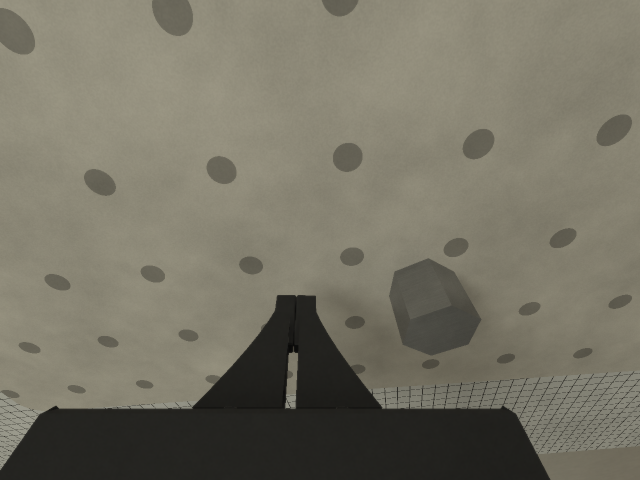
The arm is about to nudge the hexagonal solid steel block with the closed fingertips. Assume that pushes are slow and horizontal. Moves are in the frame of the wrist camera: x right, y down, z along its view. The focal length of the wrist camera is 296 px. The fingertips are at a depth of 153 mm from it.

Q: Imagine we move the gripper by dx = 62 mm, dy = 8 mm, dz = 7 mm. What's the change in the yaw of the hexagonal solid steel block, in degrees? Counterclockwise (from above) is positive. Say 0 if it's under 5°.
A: 0

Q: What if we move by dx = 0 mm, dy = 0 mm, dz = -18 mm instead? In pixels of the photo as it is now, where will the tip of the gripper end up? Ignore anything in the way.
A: (293, 307)

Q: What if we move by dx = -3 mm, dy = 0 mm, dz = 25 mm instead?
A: (294, 290)
